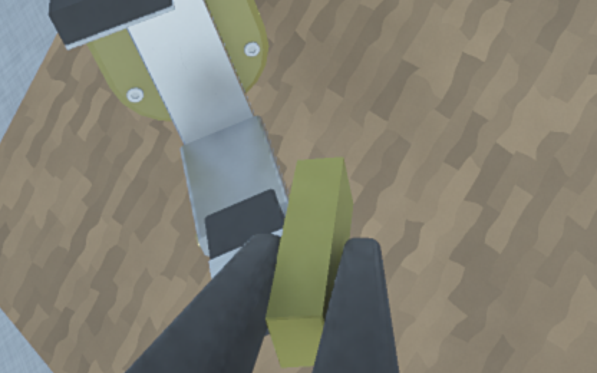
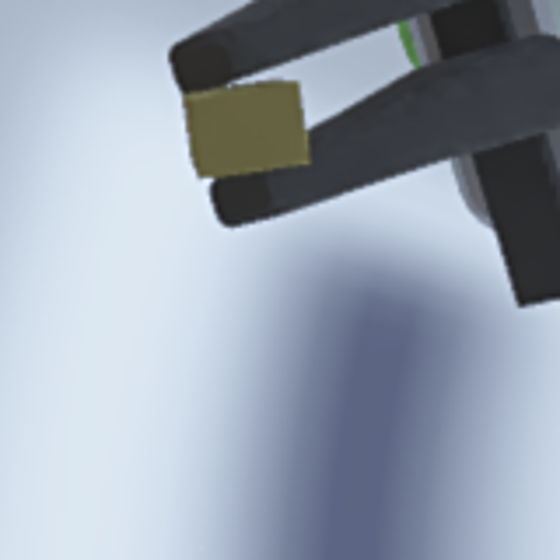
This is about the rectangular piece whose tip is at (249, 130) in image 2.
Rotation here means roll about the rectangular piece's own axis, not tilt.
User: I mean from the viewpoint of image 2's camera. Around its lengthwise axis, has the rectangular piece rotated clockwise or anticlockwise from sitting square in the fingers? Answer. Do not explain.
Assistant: clockwise
